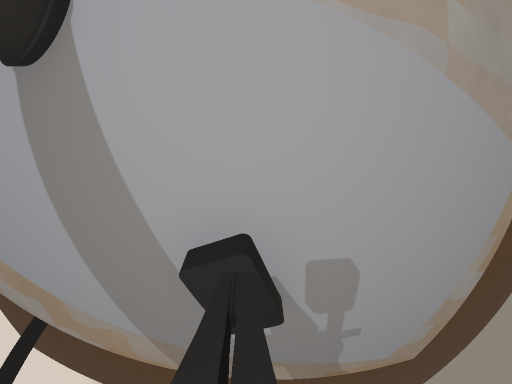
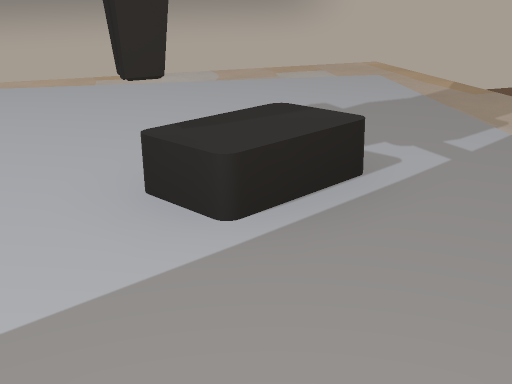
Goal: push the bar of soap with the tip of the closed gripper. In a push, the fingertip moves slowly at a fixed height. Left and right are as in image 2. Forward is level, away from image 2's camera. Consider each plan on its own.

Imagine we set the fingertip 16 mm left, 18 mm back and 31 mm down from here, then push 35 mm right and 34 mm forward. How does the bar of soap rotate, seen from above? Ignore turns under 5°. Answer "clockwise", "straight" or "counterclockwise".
clockwise

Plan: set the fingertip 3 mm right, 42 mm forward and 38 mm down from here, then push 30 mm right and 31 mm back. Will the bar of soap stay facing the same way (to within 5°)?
No.

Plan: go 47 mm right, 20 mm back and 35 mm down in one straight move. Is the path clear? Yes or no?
No
